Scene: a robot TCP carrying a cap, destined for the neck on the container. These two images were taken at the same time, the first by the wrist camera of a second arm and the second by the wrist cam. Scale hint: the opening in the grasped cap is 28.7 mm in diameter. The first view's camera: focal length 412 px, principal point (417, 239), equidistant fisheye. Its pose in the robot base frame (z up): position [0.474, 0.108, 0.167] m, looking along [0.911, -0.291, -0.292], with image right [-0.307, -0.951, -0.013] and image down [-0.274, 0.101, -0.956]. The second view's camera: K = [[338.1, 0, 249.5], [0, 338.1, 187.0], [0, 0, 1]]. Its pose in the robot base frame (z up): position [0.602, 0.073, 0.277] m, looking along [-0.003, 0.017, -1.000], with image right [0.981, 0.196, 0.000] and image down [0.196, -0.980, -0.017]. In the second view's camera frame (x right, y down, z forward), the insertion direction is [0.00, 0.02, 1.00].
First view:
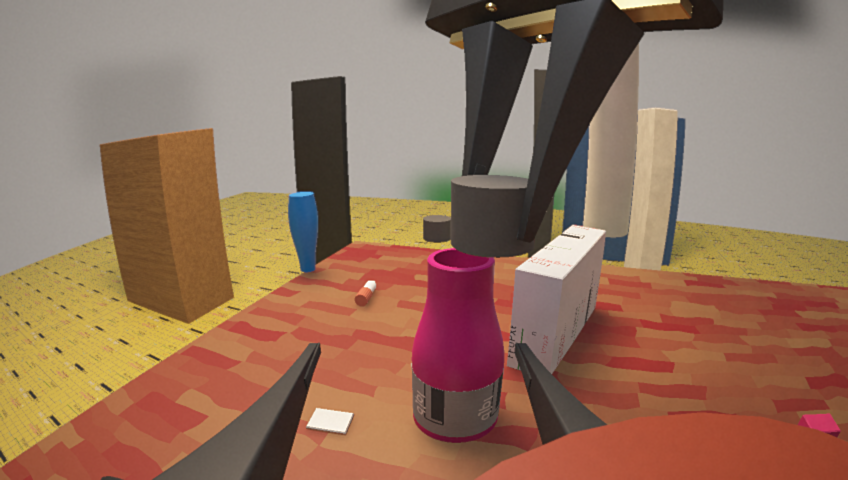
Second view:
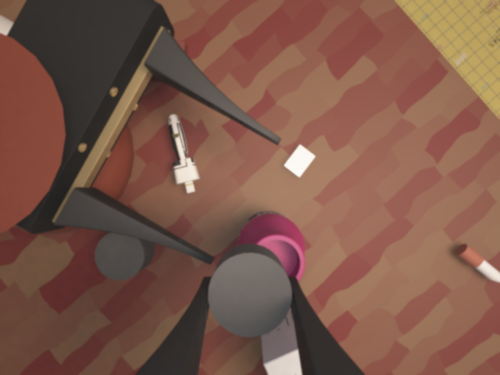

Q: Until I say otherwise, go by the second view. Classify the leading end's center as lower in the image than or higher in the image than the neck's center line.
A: lower
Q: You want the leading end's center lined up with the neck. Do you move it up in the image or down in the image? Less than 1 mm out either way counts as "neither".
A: up
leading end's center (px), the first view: (492, 243)
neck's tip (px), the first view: (461, 257)
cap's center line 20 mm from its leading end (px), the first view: (494, 193)
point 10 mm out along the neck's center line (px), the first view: (461, 234)
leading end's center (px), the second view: (249, 278)
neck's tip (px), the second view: (276, 263)
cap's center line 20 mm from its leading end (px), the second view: (249, 291)
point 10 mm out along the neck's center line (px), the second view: (278, 267)
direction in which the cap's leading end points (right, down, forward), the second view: [0.00, 0.02, 1.00]
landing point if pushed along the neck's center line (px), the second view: (249, 274)
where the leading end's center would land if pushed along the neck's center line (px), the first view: (491, 265)
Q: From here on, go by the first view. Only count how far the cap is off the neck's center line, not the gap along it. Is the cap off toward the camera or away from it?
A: toward
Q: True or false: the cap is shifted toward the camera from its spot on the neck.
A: True
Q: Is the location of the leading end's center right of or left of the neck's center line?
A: right
